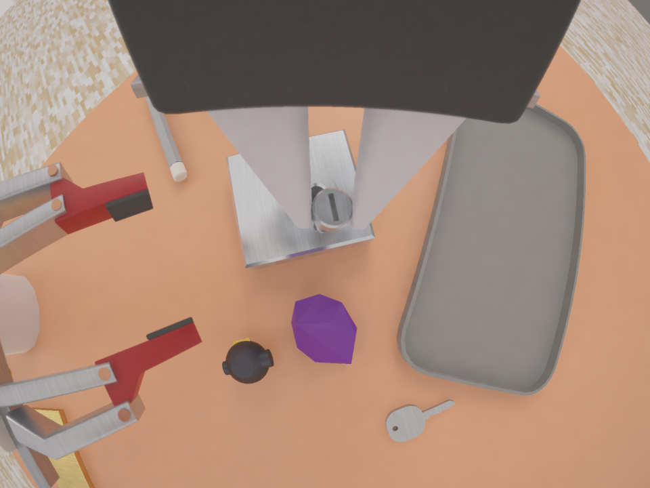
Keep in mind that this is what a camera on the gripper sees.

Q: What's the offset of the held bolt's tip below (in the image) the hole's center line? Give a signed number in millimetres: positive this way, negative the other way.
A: 19
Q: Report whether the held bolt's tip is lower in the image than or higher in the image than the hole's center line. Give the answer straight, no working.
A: lower
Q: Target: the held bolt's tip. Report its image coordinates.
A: x=321, y=224
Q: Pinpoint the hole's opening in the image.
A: x=316, y=193
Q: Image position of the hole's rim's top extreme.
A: x=316, y=185
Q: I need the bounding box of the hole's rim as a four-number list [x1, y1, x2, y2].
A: [307, 185, 325, 202]
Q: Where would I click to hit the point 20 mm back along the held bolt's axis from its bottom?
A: x=326, y=216
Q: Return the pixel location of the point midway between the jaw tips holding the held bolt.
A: x=331, y=216
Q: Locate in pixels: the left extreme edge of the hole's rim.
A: x=307, y=193
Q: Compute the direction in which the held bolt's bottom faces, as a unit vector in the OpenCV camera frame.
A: [-0.15, 0.15, 0.98]
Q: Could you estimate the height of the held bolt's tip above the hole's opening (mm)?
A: 4
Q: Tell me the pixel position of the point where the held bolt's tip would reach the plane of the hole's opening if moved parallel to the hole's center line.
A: x=321, y=226
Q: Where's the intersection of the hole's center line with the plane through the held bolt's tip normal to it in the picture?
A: x=316, y=191
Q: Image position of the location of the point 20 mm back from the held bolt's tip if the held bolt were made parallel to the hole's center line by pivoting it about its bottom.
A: x=321, y=216
